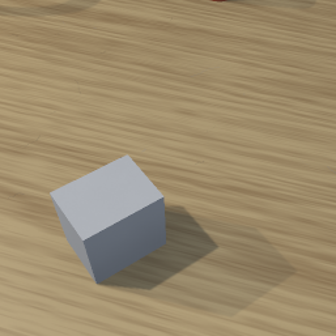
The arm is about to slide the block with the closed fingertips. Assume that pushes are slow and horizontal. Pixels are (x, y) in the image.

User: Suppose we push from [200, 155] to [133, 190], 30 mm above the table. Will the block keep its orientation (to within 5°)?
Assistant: Yes.
